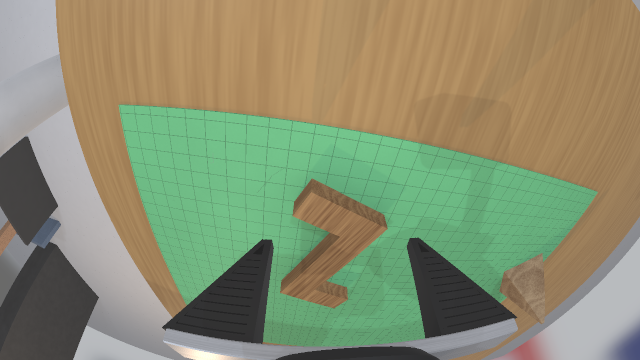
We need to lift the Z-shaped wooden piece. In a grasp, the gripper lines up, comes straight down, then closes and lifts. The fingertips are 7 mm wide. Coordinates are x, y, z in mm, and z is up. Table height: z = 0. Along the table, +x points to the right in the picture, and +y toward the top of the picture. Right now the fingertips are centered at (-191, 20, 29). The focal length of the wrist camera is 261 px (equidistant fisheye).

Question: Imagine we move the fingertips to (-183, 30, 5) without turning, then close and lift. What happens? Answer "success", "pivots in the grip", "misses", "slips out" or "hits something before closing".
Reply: slips out

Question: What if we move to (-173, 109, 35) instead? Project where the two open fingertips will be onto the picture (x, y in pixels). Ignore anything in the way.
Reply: (305, 41) and (511, 65)
